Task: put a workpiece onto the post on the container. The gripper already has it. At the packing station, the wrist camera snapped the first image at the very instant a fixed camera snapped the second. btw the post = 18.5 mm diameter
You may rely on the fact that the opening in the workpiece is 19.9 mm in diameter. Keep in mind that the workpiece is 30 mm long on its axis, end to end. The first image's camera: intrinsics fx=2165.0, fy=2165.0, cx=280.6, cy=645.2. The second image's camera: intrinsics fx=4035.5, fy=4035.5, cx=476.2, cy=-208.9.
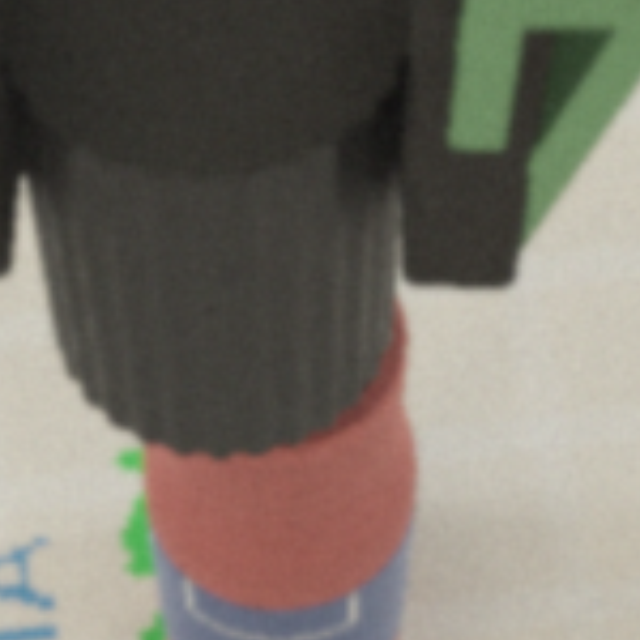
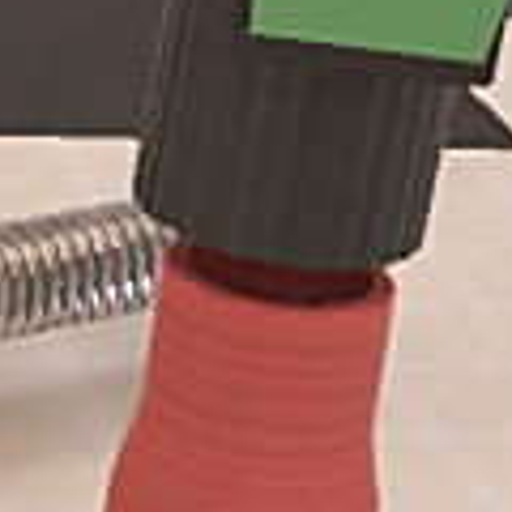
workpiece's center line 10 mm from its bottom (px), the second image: [301, 93]

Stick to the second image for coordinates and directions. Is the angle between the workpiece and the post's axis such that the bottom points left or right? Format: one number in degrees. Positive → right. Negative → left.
-2

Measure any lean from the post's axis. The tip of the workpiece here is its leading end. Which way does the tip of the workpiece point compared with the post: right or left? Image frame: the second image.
Left
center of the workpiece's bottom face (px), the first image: [223, 311]
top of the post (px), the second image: [280, 268]
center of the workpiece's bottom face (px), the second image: [277, 213]

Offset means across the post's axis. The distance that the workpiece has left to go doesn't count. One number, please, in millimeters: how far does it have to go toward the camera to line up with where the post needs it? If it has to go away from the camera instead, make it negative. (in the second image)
+3.5 mm

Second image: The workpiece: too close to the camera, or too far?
Too far
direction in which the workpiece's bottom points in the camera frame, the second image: [-0.20, 0.96, 0.22]
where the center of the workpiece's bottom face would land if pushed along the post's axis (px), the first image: [225, 335]
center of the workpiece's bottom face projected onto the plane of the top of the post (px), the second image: [271, 251]
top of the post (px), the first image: [277, 335]
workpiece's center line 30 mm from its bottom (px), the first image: [205, 12]
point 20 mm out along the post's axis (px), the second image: [318, 25]

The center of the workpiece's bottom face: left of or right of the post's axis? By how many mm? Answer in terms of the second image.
left, 0.9 mm
